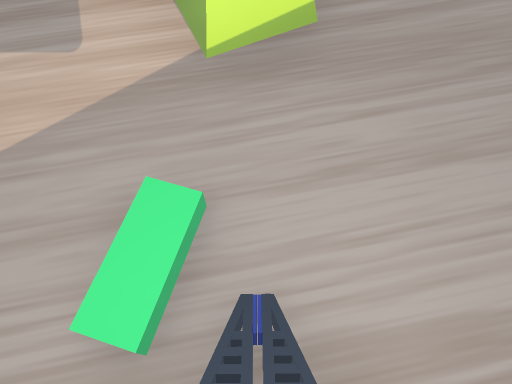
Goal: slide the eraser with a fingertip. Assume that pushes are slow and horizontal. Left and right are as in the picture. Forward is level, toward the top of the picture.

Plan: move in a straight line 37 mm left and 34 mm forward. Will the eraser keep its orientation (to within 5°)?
No.

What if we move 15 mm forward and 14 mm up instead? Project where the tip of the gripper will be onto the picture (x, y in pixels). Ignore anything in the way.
(257, 239)
